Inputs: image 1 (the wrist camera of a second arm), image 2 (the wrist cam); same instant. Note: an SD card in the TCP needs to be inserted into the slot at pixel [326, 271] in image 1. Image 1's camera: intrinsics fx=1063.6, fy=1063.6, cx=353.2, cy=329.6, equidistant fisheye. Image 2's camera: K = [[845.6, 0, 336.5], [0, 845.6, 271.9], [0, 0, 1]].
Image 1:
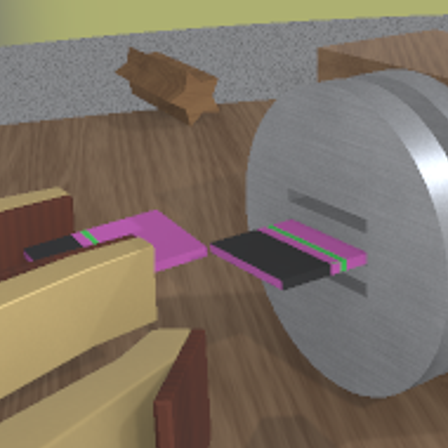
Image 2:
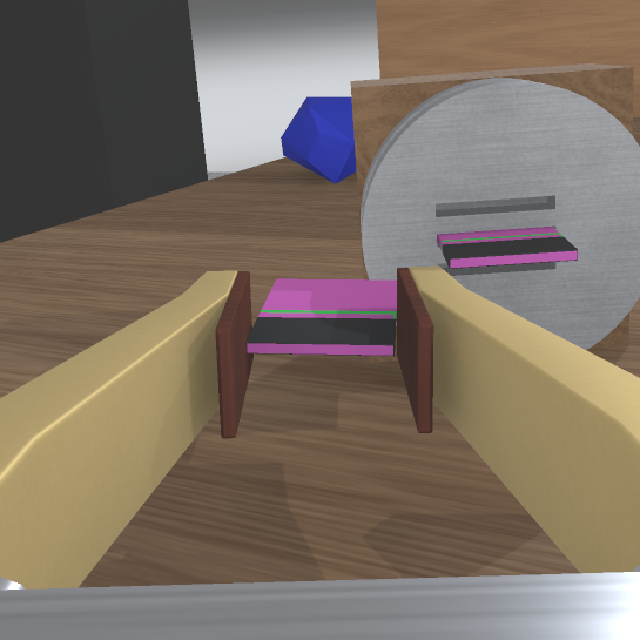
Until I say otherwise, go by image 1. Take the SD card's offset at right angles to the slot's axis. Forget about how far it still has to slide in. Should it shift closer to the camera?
Yes
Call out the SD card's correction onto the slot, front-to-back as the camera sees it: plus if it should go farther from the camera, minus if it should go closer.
-29.2 mm
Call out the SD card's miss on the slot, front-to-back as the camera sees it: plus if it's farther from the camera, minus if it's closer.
+29.2 mm
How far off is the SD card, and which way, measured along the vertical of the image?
16.3 mm toward the top
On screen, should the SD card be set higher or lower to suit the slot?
lower
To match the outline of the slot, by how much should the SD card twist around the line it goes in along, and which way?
Anticlockwise, 3°.
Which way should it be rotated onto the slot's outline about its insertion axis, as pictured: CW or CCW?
CCW
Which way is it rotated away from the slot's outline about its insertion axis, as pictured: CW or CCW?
CW
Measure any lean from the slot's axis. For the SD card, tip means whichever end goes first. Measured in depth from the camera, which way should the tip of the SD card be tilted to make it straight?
Away from the camera
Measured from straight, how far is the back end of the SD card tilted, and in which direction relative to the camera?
5°, away from the camera
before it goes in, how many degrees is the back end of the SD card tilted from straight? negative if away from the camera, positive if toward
-5°
